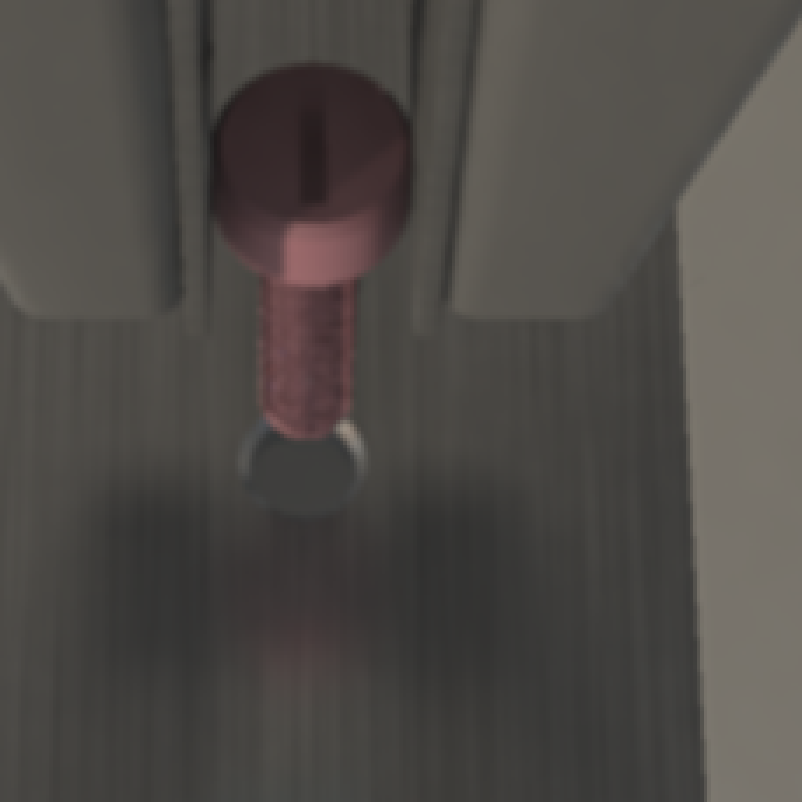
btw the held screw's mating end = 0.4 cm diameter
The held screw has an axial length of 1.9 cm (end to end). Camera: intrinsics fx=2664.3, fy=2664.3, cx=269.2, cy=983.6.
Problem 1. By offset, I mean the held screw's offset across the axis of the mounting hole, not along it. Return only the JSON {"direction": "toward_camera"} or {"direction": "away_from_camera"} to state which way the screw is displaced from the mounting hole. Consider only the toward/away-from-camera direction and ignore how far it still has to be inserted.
{"direction": "away_from_camera"}
